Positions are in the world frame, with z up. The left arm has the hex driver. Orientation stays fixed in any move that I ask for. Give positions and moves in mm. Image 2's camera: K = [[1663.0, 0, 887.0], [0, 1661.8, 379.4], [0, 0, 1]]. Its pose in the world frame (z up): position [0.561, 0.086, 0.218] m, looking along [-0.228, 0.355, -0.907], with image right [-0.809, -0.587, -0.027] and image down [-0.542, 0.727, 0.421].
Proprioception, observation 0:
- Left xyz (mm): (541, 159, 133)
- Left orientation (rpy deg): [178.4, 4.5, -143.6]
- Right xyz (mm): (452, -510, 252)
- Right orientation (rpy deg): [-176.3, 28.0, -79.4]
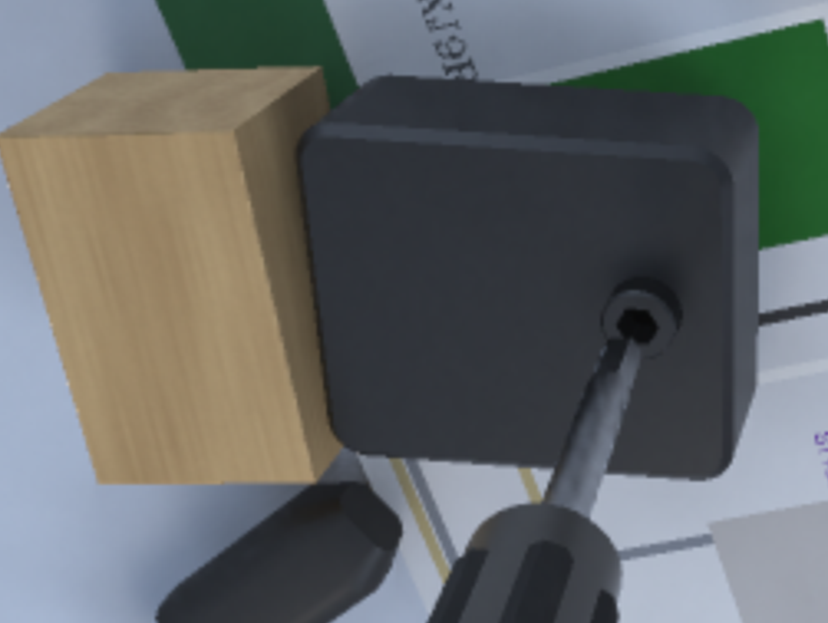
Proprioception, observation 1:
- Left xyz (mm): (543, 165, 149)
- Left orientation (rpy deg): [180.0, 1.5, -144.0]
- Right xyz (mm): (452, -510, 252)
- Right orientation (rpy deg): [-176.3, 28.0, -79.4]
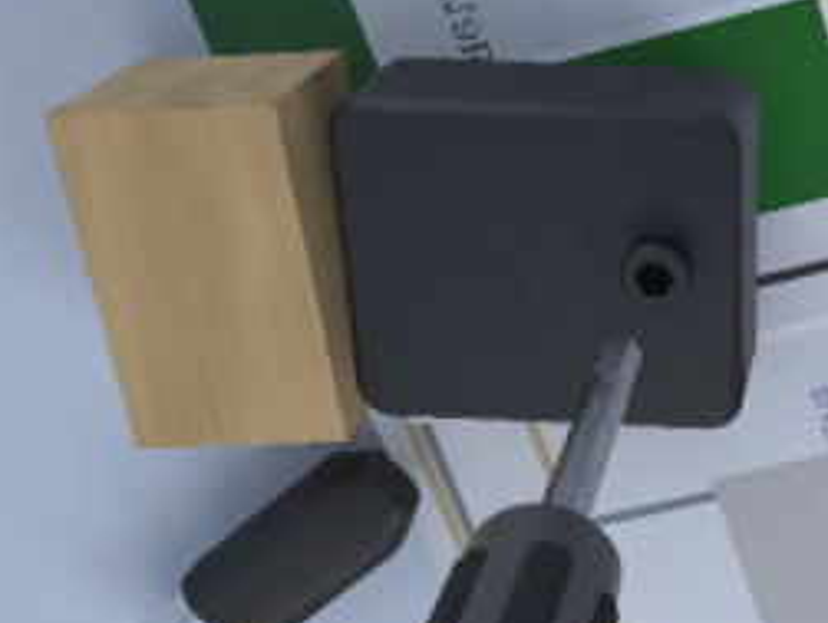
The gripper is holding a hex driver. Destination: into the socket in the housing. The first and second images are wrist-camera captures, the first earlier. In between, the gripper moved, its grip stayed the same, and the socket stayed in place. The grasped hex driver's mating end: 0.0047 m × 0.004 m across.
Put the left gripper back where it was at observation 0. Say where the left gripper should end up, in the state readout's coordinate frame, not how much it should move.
(541, 159, 133)
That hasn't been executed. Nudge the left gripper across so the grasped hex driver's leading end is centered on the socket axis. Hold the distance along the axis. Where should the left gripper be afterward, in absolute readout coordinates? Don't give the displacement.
(543, 165, 149)
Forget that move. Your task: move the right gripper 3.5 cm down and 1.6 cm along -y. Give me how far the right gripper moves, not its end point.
(0, -16, -35)
